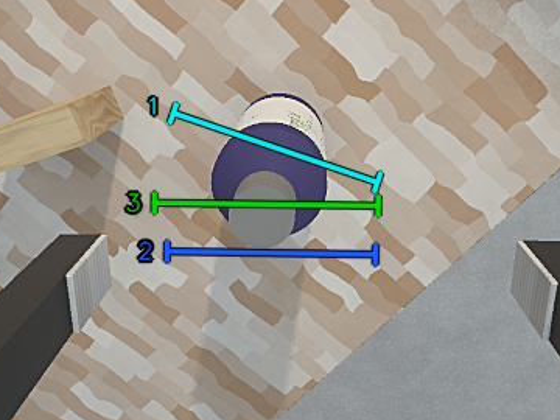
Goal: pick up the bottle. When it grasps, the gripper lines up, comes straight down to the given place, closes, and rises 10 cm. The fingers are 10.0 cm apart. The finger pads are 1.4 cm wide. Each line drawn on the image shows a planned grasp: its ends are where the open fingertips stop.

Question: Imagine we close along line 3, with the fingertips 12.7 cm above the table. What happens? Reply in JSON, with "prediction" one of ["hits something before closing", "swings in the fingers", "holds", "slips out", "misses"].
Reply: {"prediction": "holds"}
